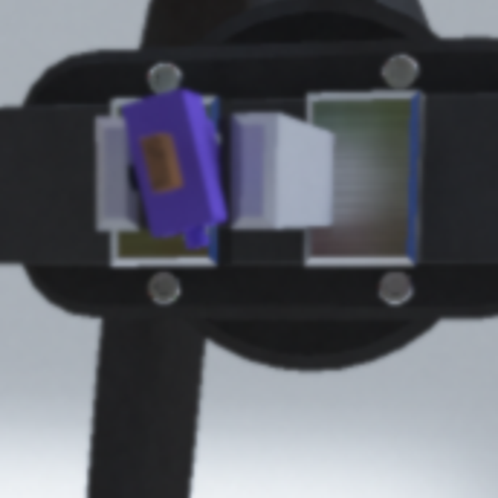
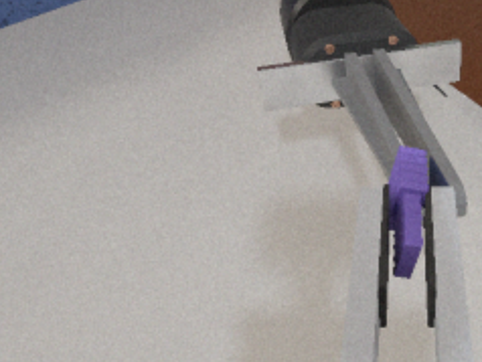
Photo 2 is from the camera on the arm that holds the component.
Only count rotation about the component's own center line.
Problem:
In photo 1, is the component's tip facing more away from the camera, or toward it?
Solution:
toward

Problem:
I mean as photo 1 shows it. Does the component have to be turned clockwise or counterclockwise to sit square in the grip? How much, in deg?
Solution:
14° clockwise

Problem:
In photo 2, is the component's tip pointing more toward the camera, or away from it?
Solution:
away
